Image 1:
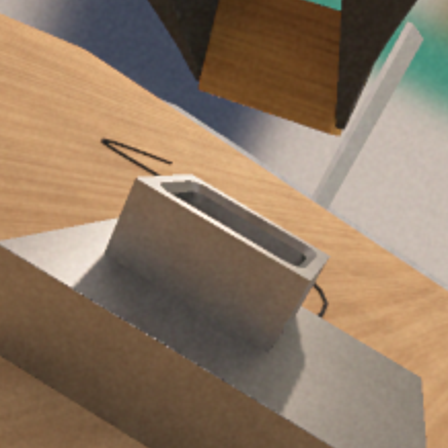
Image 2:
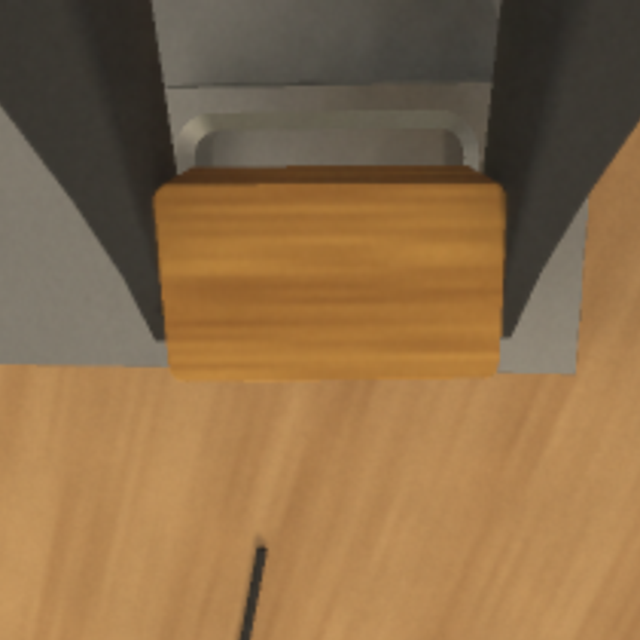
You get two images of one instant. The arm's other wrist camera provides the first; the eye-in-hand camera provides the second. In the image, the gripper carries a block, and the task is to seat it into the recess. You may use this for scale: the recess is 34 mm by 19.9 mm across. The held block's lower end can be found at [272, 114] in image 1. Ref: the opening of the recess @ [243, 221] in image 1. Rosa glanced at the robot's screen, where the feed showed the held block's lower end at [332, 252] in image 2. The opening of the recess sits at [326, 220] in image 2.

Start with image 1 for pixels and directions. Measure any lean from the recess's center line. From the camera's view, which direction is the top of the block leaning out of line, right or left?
Left

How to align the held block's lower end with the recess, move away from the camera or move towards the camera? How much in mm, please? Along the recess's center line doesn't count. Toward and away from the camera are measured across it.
towards, 1.3 mm

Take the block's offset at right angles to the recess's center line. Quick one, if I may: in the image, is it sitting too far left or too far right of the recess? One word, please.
left

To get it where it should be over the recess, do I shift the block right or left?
right
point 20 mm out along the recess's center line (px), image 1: [282, 144]
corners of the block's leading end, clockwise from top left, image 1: [195, 88], [223, 96], [341, 136], [329, 134]
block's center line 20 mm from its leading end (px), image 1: [299, 19]
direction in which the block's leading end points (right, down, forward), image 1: [-0.31, 0.90, 0.31]
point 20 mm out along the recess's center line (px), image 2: [293, 245]
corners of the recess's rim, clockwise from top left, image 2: [187, 131], [463, 128], [459, 305], [203, 303]
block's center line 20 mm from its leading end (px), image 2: [332, 281]
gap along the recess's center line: 24.8 mm
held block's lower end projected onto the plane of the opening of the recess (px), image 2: [367, 221]
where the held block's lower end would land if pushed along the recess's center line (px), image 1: [224, 210]

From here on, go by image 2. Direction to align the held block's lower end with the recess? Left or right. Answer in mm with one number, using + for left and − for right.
5.2

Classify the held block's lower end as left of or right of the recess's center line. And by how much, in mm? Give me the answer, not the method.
right, 5.2 mm

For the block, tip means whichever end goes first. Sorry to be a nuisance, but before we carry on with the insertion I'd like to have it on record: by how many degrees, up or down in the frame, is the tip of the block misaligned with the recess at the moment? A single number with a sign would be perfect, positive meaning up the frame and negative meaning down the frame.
-2°

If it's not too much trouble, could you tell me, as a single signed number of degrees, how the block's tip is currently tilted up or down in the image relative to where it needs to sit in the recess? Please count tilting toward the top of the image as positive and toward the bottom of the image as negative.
-2°
